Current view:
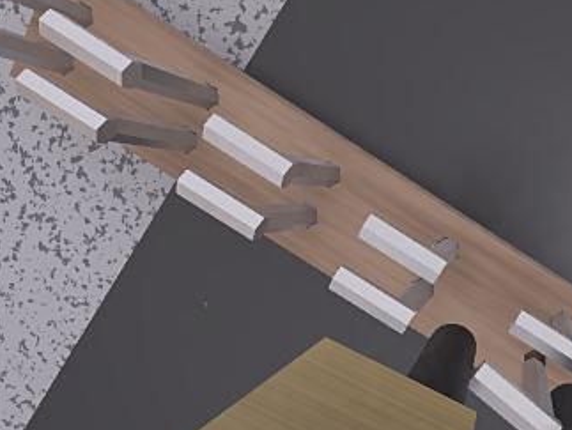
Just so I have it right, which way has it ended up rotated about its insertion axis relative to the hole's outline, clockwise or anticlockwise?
Clockwise
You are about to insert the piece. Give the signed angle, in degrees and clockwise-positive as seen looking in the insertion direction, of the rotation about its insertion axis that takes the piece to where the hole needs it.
-8°
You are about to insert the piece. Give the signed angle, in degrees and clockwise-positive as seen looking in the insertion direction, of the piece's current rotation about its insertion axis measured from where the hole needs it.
+8°
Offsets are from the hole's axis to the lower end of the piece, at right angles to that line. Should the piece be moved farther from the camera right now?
Yes
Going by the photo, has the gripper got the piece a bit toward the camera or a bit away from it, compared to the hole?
A bit toward the camera, 2.0 mm.
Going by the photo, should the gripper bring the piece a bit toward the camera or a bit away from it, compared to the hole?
A bit away from the camera, 2.0 mm.
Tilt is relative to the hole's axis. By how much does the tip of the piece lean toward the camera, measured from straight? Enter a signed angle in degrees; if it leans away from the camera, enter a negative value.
-3°
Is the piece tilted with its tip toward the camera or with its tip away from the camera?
It's tilted 3° with its tip away from the camera.
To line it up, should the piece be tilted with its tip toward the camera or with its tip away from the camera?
Tilt it 3° with its tip toward the camera.
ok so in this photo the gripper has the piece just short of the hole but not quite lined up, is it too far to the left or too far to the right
too far to the left
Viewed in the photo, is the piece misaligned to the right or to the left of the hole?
Left
